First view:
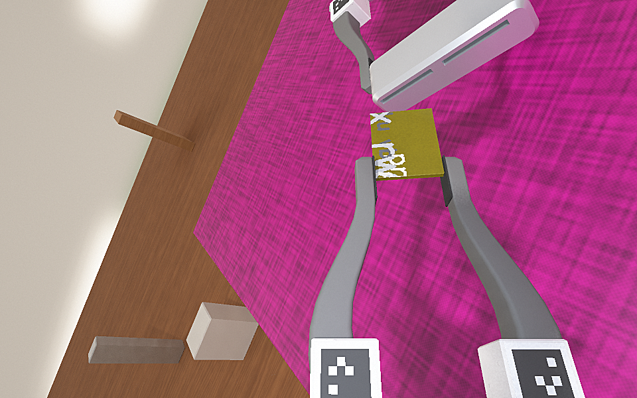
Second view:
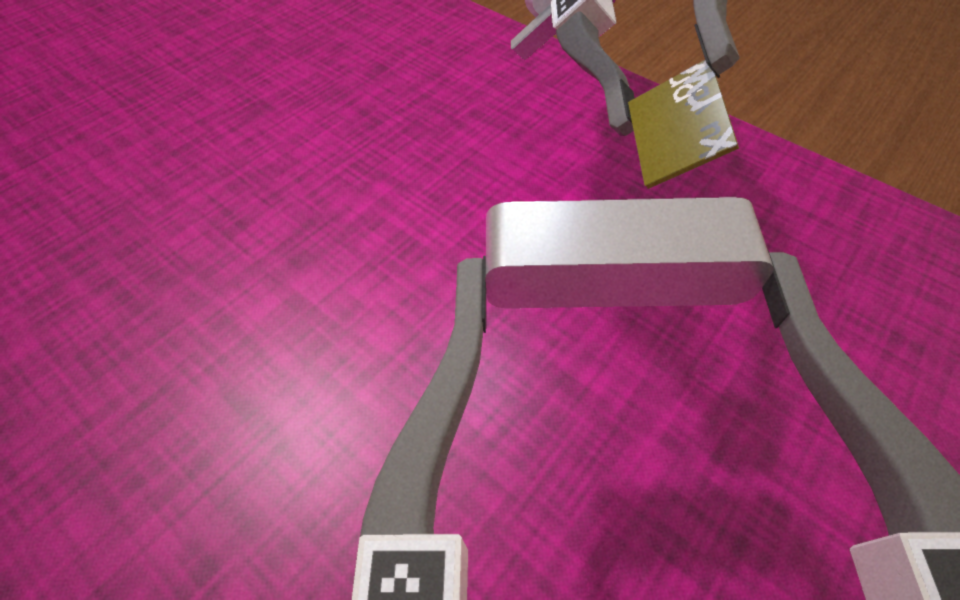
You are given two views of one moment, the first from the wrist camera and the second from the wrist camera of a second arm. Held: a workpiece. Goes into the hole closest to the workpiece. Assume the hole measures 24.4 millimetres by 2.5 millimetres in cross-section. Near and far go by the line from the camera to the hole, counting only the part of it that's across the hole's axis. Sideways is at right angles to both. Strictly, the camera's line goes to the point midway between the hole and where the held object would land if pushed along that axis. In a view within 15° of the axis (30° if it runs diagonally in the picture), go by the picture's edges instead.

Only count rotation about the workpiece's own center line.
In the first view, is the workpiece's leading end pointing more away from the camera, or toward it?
away

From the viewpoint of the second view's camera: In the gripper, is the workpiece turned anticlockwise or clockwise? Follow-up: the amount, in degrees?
7.6 degrees clockwise

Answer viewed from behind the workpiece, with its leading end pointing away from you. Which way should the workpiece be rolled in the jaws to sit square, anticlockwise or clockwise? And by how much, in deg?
7.6 degrees clockwise
